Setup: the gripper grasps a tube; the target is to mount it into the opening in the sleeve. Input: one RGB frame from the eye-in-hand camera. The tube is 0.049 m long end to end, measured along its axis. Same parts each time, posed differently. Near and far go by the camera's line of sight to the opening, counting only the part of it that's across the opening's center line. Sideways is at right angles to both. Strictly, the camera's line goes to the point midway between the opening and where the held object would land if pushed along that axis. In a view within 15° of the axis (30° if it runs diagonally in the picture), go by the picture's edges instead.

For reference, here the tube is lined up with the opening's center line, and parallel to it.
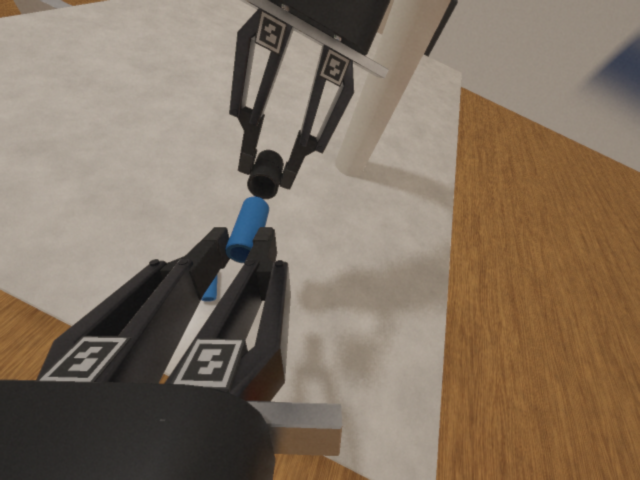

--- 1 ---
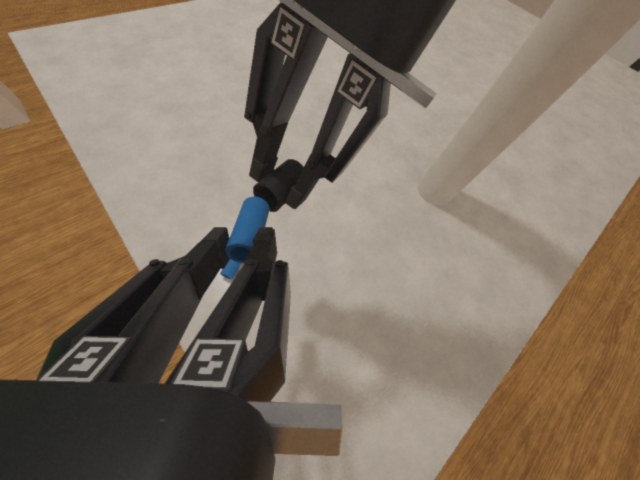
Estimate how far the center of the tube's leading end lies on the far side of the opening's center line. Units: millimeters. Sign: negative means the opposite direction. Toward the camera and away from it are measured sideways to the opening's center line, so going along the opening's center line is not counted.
3.0
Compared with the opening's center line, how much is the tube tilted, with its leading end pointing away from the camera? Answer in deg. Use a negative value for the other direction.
22

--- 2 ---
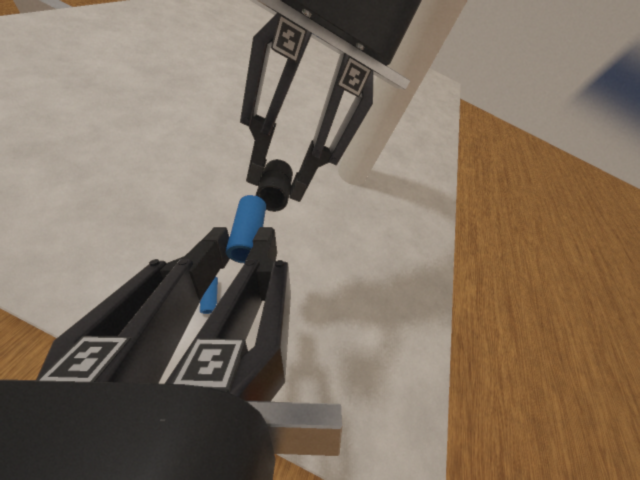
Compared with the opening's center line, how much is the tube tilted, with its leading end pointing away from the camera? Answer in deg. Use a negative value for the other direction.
-3

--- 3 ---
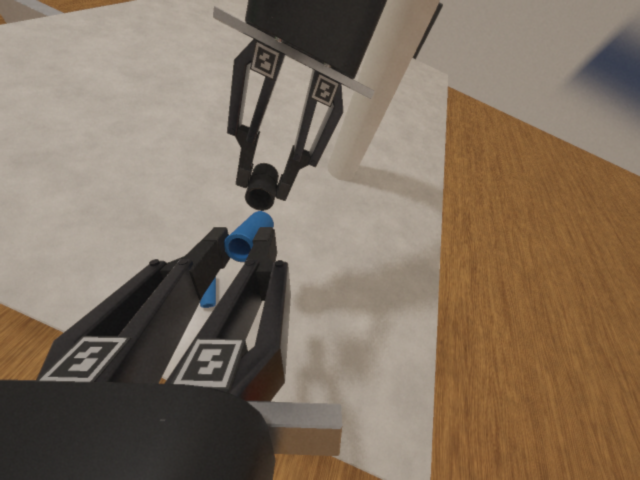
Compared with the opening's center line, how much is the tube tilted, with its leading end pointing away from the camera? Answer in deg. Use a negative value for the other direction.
20

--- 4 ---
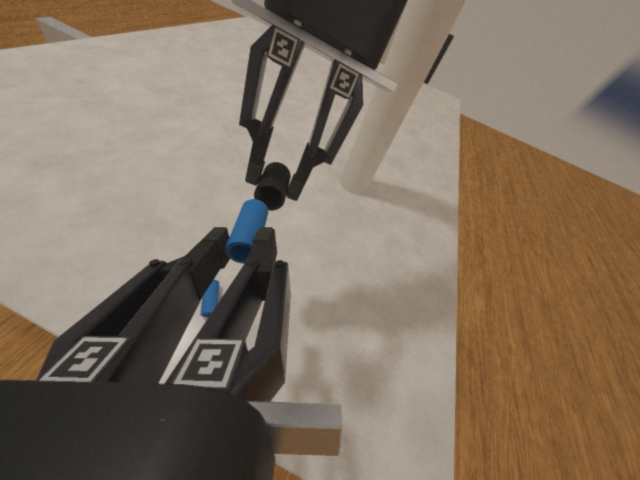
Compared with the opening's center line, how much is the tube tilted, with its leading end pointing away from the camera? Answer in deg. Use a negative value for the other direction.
1

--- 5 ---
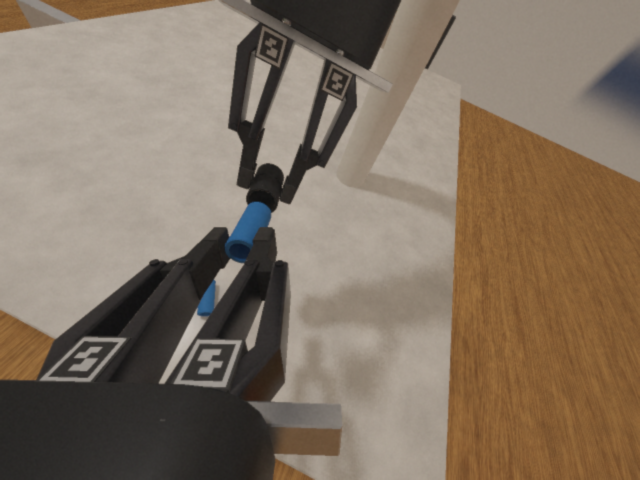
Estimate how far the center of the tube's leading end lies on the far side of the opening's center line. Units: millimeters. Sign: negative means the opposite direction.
1.9
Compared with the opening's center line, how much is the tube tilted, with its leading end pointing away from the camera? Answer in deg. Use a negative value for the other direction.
6

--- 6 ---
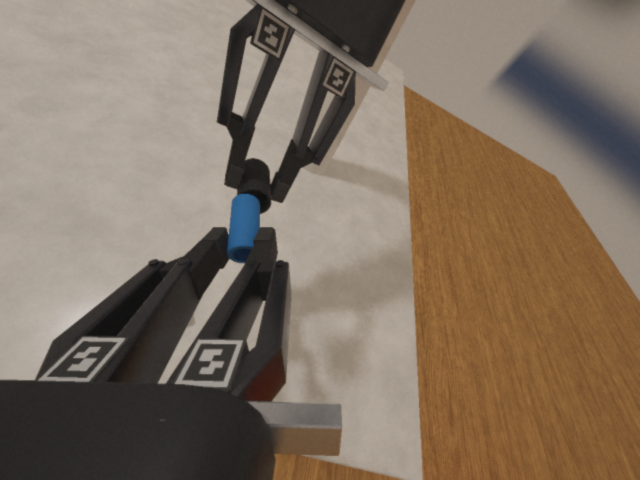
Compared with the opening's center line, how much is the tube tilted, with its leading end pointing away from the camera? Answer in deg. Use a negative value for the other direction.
-3

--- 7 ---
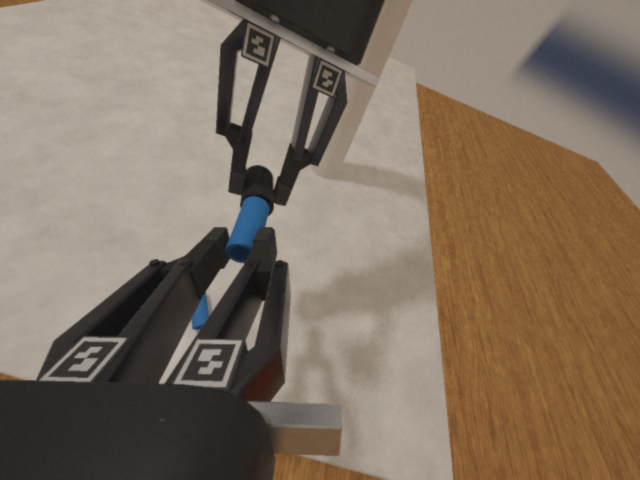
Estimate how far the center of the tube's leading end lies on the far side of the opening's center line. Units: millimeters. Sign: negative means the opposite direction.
-3.3
